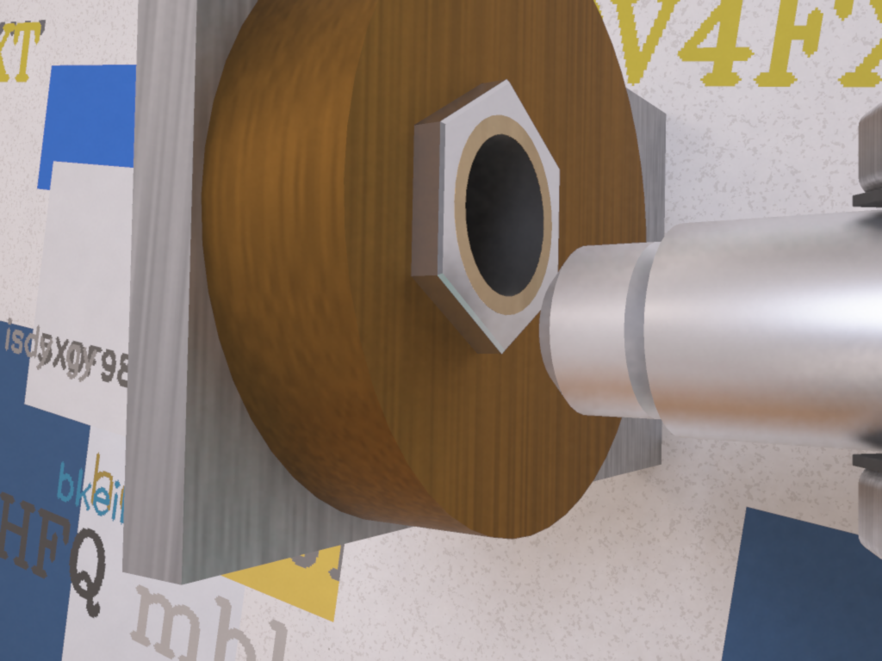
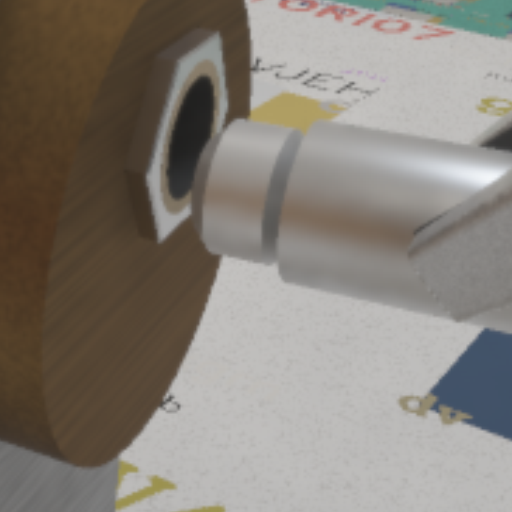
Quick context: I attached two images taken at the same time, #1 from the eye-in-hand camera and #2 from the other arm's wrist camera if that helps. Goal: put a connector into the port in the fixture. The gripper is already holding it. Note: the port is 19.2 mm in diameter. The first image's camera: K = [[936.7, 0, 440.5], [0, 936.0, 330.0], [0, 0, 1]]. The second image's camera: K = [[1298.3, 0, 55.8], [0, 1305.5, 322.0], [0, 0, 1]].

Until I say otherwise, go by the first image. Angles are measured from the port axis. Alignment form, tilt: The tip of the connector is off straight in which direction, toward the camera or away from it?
The tip is off straight by 2° away from the camera.

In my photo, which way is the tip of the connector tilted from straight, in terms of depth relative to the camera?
Away from the camera

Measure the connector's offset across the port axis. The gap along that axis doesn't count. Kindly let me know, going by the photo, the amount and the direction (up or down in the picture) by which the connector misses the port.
Down, 13.5 mm

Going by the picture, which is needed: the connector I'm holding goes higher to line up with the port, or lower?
higher

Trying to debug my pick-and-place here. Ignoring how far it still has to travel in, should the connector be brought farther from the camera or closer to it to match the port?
Farther
